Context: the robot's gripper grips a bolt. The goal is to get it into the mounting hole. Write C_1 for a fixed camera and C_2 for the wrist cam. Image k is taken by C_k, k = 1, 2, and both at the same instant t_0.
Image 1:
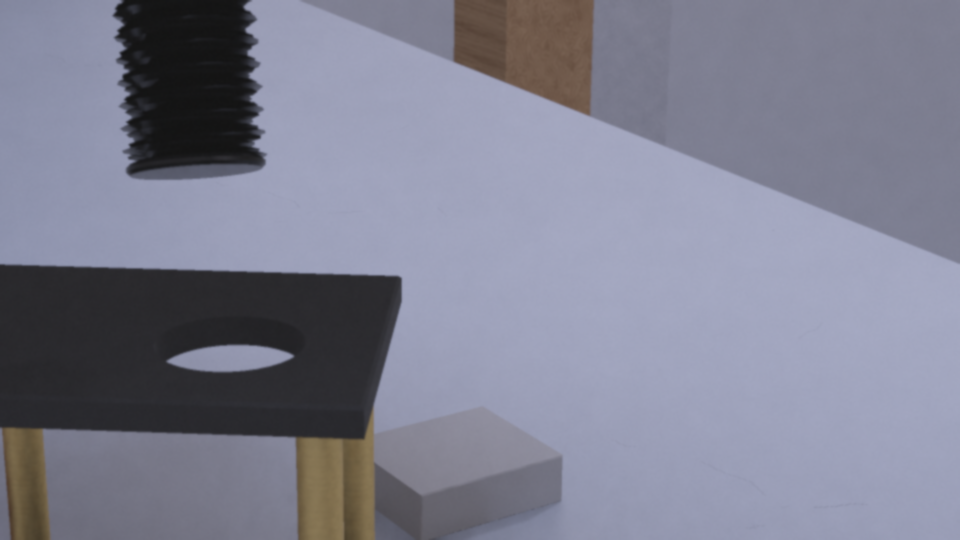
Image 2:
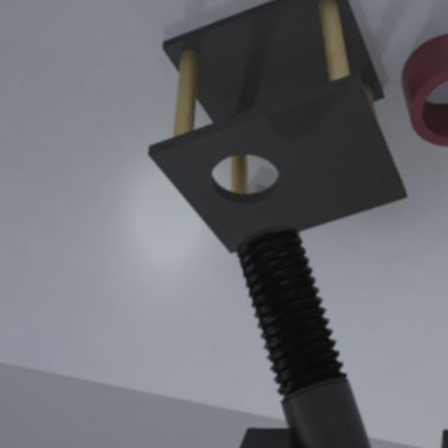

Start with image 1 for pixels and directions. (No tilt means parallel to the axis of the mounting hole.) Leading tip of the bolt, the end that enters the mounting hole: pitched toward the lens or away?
Toward the lens
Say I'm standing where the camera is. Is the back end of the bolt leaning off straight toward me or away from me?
Away
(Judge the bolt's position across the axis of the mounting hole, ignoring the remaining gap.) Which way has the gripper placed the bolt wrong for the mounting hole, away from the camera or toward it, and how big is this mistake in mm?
Away from the camera, 4 mm.
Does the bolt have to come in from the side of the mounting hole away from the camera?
Yes
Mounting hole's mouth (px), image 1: [230, 342]
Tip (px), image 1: [196, 172]
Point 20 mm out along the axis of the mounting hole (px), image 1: [224, 170]
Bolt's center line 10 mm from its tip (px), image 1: [190, 82]
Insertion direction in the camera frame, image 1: [-0.01, 0.94, 0.33]
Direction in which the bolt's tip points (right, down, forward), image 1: [0.08, 1.00, -0.04]
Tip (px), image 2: [267, 241]
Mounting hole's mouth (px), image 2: [245, 180]
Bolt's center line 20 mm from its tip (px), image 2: [292, 319]
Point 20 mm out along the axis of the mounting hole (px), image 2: [246, 241]
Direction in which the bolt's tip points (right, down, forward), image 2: [-0.33, -0.88, 0.33]
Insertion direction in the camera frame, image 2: [-0.13, -0.76, 0.64]
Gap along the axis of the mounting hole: 19 mm
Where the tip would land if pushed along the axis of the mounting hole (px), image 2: [265, 185]
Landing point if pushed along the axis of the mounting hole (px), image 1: [203, 330]
